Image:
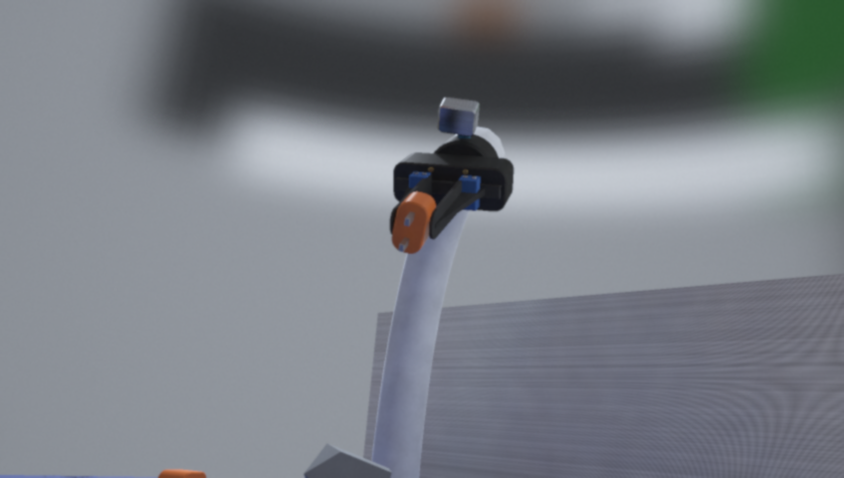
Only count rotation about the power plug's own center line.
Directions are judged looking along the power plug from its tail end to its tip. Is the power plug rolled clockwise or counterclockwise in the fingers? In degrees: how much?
12° counterclockwise
